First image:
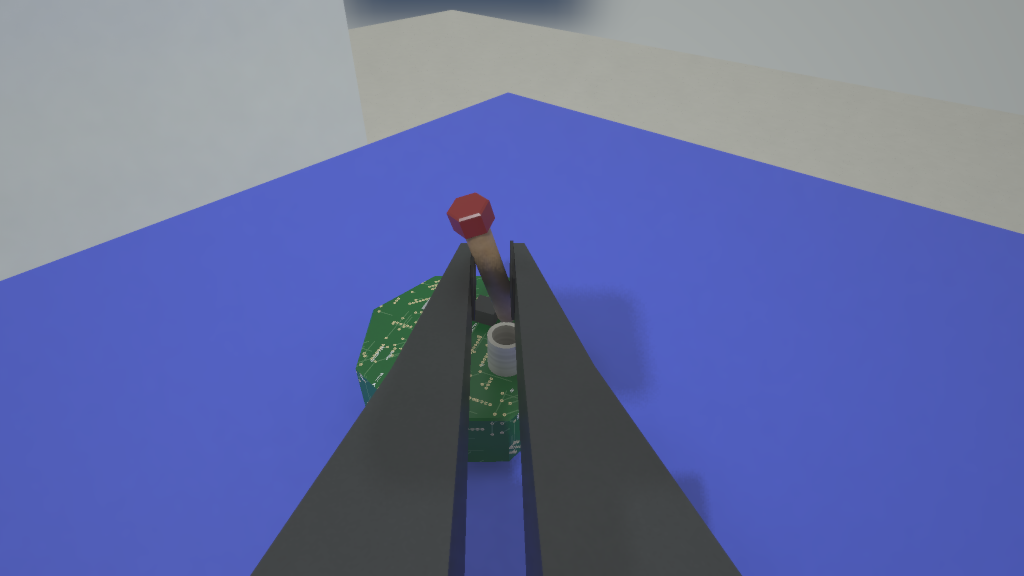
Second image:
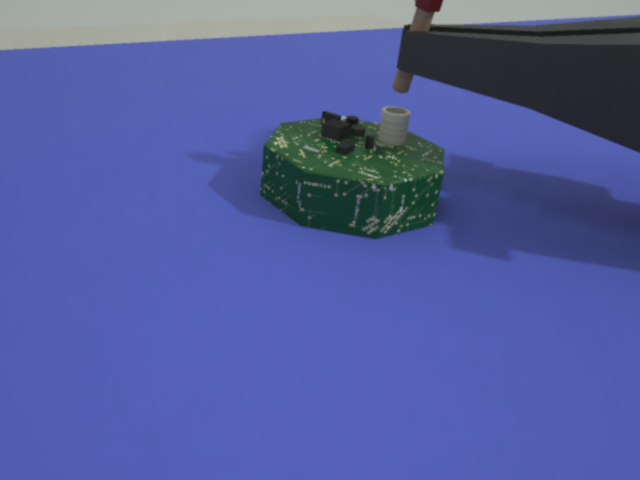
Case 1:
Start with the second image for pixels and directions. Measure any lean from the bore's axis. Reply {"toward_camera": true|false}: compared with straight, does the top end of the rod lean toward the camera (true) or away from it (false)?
{"toward_camera": true}
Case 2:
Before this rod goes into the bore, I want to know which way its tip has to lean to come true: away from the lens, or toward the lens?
Toward the lens
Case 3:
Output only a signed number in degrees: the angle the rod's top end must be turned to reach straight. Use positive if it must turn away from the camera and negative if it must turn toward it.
15
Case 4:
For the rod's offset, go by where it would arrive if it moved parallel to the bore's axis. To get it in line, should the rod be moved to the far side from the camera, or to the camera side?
To the camera side, 0.8 mm.
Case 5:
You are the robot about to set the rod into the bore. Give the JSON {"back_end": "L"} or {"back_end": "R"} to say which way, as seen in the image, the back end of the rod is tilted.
{"back_end": "R"}
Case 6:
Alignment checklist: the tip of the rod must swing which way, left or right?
right
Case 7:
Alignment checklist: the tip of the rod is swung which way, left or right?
left
